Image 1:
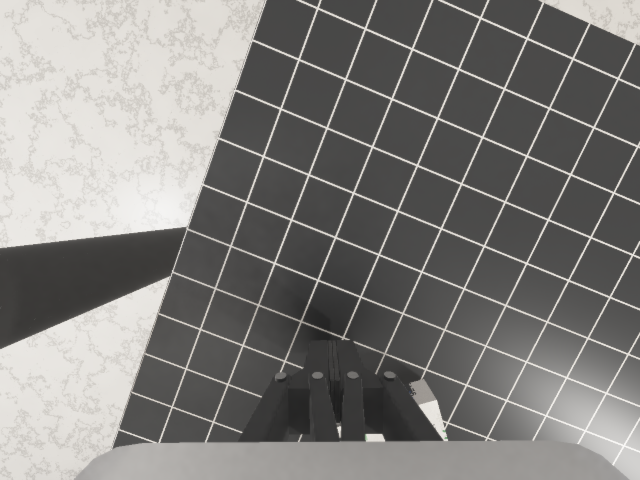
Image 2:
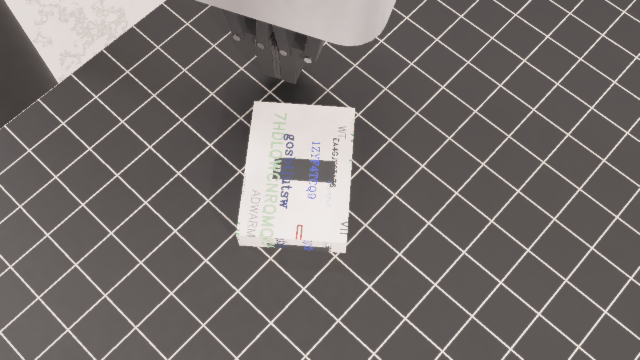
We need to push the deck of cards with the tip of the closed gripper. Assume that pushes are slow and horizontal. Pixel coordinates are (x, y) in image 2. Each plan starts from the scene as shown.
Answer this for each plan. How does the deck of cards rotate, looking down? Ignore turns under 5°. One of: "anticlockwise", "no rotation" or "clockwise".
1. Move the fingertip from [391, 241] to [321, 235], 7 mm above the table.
clockwise
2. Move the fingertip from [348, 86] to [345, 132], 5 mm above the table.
clockwise
